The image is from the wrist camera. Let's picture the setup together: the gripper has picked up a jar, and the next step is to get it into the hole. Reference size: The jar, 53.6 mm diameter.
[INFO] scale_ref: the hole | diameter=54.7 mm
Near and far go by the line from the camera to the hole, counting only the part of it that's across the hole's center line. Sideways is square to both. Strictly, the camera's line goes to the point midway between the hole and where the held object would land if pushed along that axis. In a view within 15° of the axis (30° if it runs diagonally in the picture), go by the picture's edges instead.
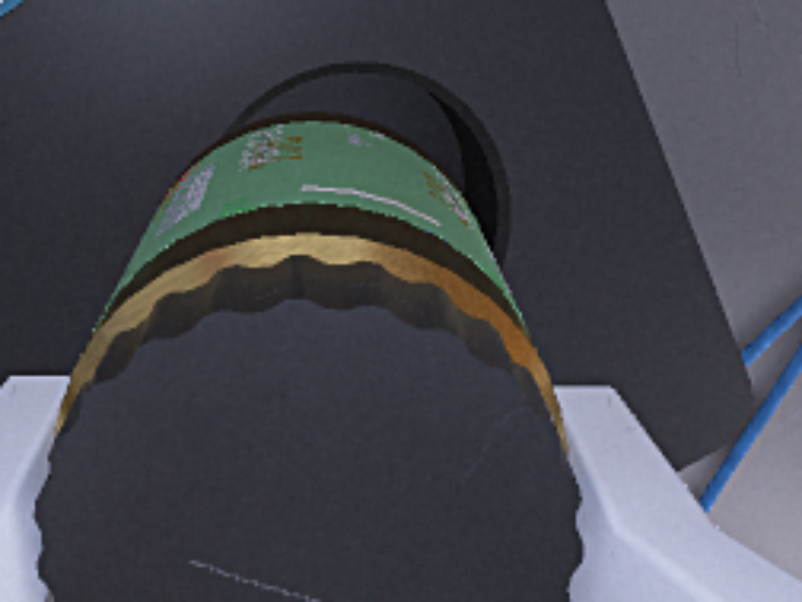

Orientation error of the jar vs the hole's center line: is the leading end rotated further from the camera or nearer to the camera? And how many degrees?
3.5 degrees further

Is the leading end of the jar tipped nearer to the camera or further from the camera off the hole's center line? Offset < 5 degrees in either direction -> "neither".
neither

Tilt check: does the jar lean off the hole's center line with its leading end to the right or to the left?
Right

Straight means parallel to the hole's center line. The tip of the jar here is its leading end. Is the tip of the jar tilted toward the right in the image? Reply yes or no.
yes
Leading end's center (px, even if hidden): (314, 286)
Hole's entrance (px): (354, 234)
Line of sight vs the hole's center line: 18.6 degrees
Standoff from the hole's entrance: 27 mm
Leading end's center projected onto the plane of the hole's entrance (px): (295, 237)
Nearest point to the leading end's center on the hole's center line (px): (381, 282)
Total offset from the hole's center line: 11 mm
